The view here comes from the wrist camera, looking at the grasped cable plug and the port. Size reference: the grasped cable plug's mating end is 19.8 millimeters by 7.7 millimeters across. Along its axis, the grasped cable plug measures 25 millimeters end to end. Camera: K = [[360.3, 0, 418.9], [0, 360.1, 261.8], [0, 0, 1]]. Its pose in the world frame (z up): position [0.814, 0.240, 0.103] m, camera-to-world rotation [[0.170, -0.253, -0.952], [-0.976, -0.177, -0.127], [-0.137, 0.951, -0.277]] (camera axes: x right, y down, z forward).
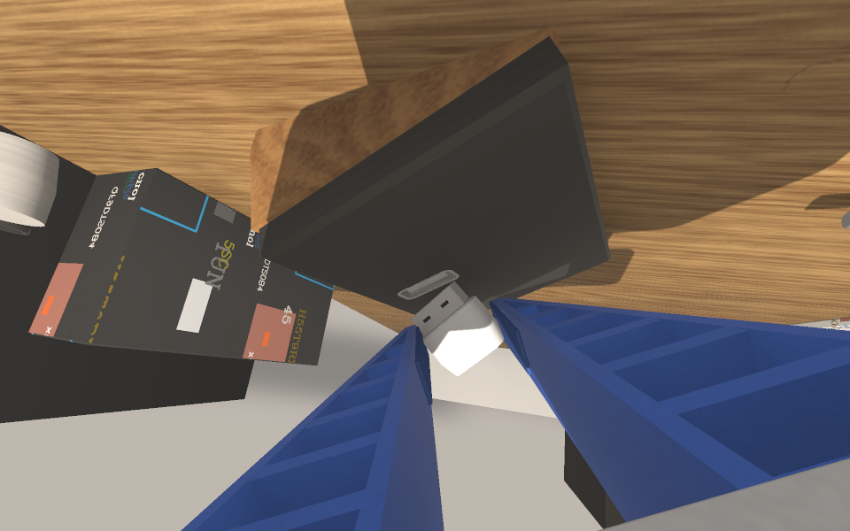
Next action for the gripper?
Tilt the grasped cable plug's tail end 26° left and 20° towards the camera, pivoting on its leading end. Twist it 7° clockwise, as seen from its tail end. Then push it straight in.
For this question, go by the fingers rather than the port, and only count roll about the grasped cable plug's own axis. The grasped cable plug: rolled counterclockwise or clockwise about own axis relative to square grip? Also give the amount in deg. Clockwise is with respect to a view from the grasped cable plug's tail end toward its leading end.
Counterclockwise, 24°
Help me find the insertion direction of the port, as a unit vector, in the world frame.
[-0.27, 0.31, -0.91]
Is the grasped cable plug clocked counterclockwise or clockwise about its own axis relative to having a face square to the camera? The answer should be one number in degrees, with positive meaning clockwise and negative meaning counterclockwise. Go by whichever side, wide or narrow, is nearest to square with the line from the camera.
-25
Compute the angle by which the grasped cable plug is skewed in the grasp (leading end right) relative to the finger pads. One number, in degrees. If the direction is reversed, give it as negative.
-23
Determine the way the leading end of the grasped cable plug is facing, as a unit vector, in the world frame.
[-0.03, 0.75, -0.66]
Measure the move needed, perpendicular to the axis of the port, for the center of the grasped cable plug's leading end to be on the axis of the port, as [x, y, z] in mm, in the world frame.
[0.0, 0.0, 0.0]
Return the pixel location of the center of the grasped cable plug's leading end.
[432, 300]
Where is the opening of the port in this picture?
[428, 285]
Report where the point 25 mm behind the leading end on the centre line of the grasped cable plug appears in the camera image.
[480, 356]
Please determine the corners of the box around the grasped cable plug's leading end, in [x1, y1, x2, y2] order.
[409, 280, 455, 320]
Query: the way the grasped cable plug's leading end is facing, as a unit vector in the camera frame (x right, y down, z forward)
[-0.65, -0.75, 0.12]
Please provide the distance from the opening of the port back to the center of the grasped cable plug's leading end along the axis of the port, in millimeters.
5.8 mm
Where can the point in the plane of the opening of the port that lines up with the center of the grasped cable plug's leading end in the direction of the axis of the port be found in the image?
[428, 285]
